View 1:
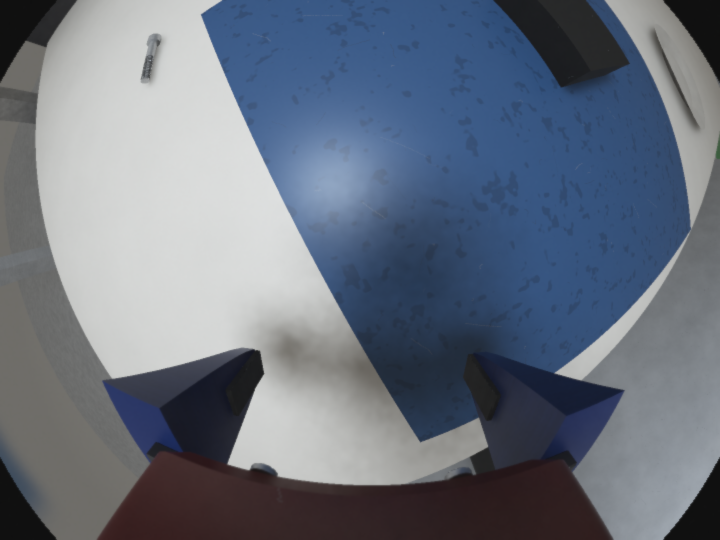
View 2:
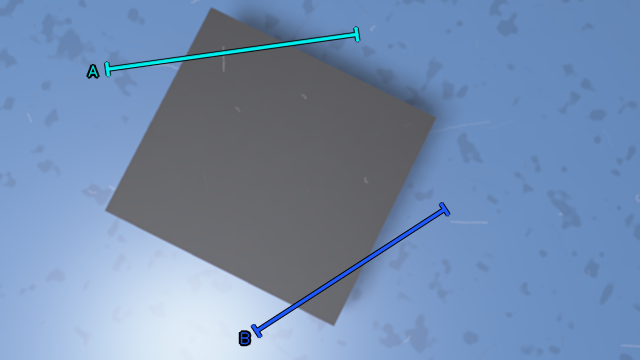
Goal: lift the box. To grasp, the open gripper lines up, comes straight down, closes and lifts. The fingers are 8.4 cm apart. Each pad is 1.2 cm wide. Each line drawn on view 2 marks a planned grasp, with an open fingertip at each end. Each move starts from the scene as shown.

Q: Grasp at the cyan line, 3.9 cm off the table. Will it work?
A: No.

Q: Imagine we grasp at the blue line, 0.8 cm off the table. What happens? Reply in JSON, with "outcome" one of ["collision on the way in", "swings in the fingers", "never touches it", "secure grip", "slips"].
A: {"outcome": "slips"}
